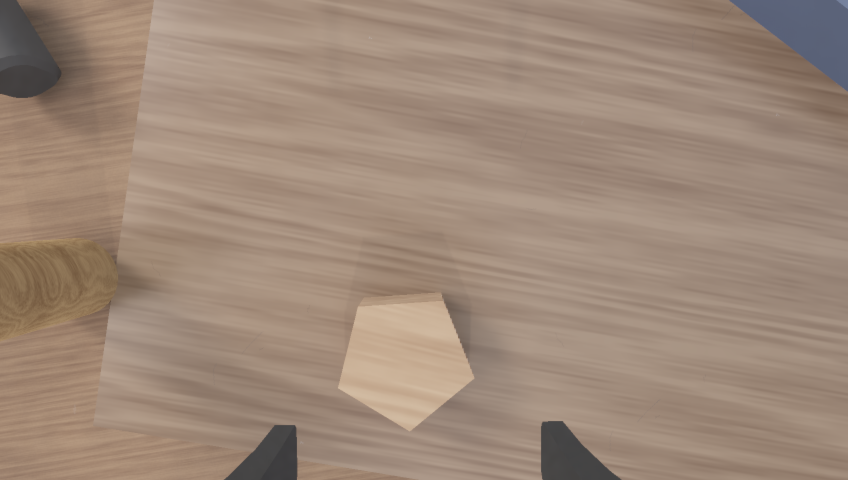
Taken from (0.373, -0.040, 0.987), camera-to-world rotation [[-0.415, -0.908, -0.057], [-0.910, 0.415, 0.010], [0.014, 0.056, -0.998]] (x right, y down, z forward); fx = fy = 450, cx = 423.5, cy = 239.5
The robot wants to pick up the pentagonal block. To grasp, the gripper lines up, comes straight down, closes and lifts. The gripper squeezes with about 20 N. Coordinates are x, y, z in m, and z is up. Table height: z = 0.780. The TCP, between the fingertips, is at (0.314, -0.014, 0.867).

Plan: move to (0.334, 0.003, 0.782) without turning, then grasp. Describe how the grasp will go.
A finger hits the pentagonal block on the way in.

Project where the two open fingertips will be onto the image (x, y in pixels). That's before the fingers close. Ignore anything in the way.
(293, 331) and (439, 329)

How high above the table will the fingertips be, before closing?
0.002 m
